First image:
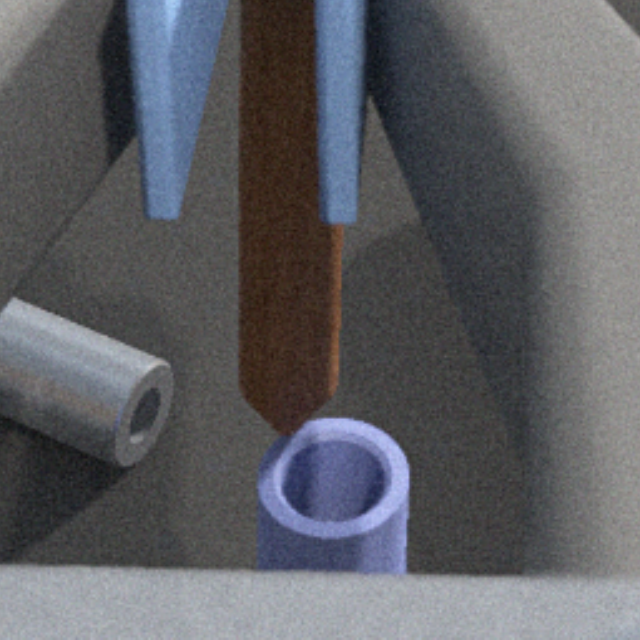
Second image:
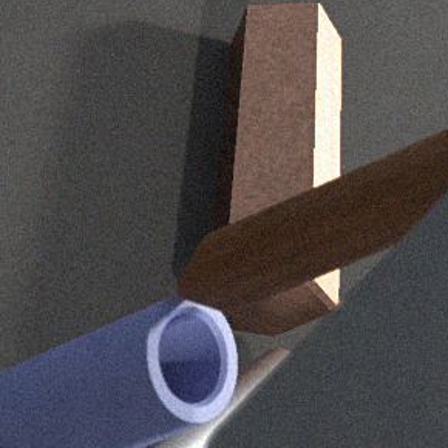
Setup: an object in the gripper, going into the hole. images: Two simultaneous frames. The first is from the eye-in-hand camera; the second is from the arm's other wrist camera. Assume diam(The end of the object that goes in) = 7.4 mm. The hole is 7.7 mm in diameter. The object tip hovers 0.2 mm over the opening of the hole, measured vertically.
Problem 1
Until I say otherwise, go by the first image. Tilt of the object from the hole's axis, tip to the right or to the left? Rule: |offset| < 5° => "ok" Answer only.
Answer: ok
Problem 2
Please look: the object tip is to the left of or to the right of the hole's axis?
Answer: Left
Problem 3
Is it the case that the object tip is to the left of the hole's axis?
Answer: Yes
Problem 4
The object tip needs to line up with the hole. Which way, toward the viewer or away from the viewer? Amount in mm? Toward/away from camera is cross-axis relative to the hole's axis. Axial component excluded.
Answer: Toward, 4.7 mm
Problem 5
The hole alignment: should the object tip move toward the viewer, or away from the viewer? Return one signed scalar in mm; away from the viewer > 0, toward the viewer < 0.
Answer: -4.7
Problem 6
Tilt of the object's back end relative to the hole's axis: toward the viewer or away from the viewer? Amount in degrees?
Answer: 0°
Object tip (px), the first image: (287, 425)
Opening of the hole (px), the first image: (333, 475)
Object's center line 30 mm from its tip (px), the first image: (293, 87)
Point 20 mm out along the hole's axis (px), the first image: (338, 251)
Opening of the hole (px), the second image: (194, 355)
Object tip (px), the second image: (185, 288)
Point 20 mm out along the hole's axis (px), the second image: (384, 274)
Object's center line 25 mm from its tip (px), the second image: (419, 187)
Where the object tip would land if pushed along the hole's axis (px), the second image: (183, 289)
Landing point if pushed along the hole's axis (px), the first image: (287, 427)
